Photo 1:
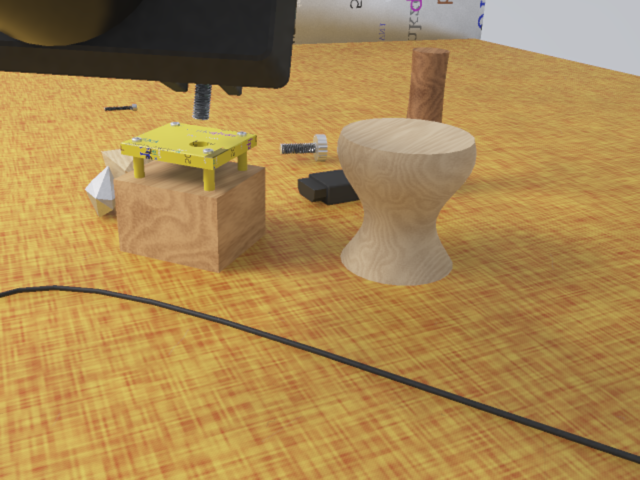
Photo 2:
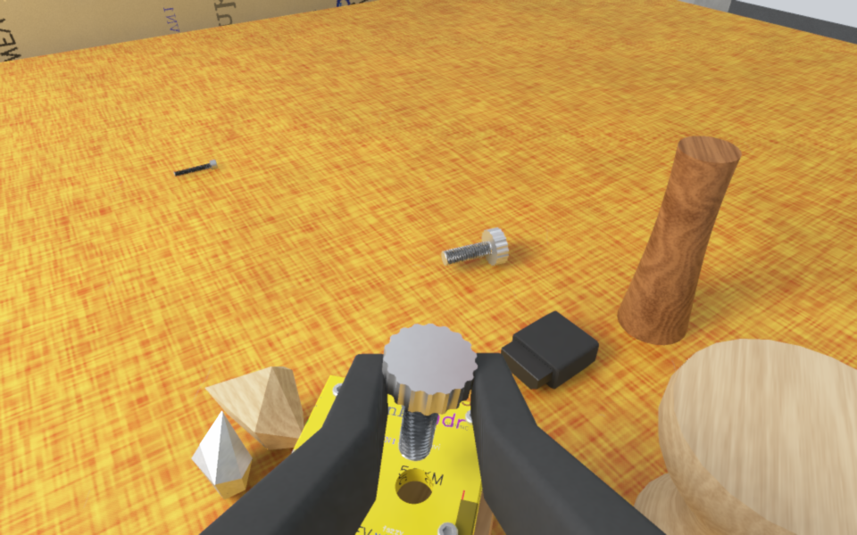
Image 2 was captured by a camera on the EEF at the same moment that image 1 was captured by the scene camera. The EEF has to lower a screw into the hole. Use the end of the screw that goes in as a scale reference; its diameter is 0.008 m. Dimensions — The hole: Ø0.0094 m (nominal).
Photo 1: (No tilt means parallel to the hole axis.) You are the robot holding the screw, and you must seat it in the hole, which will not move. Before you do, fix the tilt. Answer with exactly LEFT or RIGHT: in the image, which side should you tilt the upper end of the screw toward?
LEFT
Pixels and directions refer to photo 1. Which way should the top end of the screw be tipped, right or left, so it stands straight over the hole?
It should be tipped left.
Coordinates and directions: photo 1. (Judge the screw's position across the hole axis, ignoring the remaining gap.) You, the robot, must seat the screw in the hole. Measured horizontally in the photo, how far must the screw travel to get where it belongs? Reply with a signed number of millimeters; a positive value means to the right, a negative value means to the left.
-1.2 mm
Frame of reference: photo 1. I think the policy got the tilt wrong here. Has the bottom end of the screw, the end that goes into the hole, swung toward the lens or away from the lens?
away
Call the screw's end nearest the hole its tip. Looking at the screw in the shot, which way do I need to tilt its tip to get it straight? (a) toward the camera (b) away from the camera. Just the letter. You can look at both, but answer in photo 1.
a
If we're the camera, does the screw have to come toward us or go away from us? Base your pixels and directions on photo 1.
toward us
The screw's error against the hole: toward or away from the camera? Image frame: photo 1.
Away
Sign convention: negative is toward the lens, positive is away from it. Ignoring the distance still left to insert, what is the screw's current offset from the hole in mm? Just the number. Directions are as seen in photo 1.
2.8
